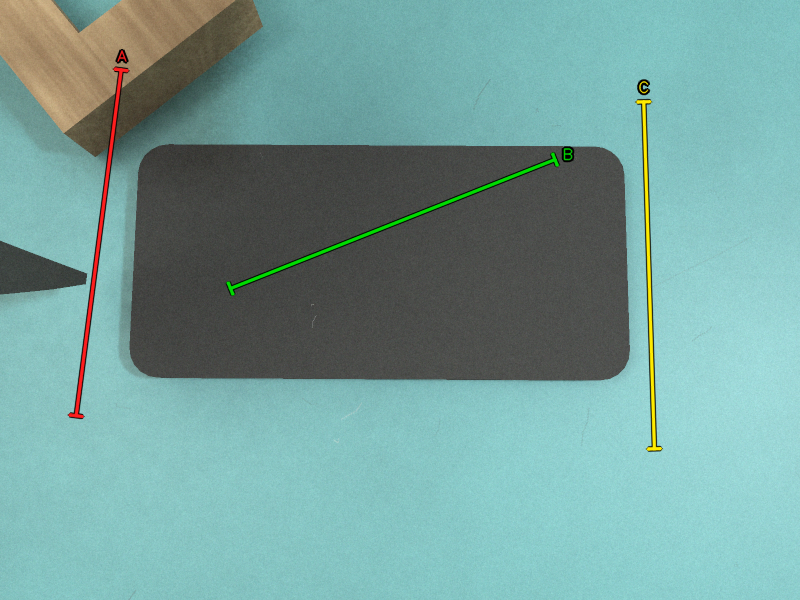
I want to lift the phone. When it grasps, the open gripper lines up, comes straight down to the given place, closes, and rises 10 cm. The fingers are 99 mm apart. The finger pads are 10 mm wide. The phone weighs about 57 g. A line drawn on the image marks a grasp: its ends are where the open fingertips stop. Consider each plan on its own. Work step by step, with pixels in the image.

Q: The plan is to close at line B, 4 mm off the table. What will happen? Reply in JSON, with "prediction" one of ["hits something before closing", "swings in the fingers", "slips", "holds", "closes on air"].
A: Open fingertips: (230, 288) and (554, 159)
Way in: a finger hits the phone at (560, 146).
Answer: {"prediction": "hits something before closing"}

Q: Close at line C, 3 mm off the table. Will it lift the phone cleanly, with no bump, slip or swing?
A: Open fingertips: (654, 448) and (643, 101)
Way in: clear.
Between the pads: nothing. They close 3 mm to the side of it.
Answer: No.
